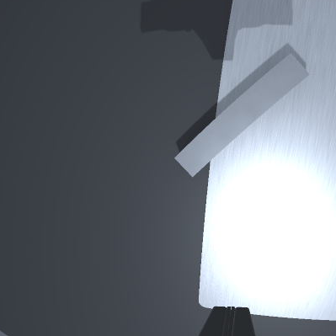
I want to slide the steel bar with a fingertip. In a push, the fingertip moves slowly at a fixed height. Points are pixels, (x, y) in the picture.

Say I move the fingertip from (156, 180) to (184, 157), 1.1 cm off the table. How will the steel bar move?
It slides along with almost no turn.
